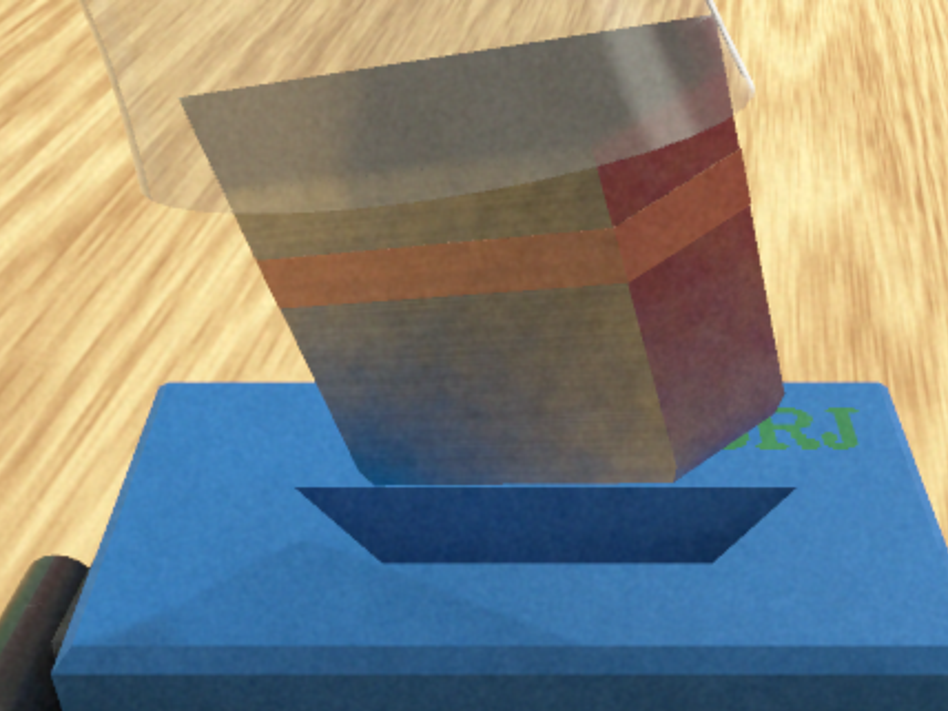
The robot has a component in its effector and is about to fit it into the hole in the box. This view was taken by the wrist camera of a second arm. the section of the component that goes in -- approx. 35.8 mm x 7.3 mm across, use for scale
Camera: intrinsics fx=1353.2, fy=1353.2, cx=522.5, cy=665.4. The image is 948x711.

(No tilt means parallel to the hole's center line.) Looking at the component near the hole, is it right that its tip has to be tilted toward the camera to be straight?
Yes

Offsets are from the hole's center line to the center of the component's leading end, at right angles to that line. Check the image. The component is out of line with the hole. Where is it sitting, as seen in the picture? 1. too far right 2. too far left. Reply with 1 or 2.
2

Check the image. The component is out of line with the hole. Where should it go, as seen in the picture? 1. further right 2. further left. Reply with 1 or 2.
1

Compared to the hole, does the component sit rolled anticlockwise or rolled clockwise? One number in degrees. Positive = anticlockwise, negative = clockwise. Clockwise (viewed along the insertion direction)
-19

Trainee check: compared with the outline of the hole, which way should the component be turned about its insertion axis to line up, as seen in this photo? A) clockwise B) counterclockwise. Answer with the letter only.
B

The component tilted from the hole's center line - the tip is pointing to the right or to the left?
right

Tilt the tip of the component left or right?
Left

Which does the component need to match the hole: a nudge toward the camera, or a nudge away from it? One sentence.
It needs a nudge away from the camera.

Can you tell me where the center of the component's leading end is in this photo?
[531, 451]

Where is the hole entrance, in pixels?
[546, 523]

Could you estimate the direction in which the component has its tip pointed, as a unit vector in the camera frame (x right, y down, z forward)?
[0.28, 0.66, 0.70]

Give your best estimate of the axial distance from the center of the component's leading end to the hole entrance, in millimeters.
11.1

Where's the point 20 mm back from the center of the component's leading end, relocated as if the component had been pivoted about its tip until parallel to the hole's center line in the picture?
[532, 178]

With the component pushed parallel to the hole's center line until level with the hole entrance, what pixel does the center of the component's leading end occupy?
[530, 572]
